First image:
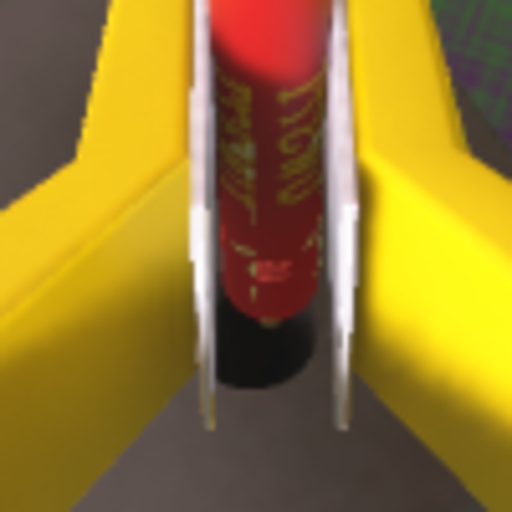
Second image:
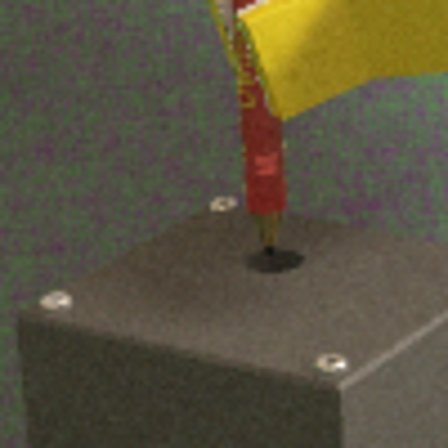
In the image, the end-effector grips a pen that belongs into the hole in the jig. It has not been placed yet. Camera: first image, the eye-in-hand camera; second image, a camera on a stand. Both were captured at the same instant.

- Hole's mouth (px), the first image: (251, 326)
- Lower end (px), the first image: (271, 325)
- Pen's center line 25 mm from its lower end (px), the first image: (270, 199)
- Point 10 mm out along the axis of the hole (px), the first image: (250, 280)
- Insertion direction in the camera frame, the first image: [0.00, 0.49, 0.87]
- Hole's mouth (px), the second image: (273, 261)
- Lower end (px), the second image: (270, 257)
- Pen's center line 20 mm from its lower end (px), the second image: (263, 160)
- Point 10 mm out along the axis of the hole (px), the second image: (270, 212)
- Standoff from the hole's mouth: 0.2 mm
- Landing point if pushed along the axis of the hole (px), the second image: (270, 258)
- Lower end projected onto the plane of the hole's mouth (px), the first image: (271, 326)
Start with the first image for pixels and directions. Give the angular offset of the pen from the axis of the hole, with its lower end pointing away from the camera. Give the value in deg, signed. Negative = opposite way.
0
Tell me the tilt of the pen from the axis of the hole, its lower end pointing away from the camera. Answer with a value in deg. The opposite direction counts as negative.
0
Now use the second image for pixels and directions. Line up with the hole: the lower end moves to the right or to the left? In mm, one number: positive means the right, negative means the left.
0.6
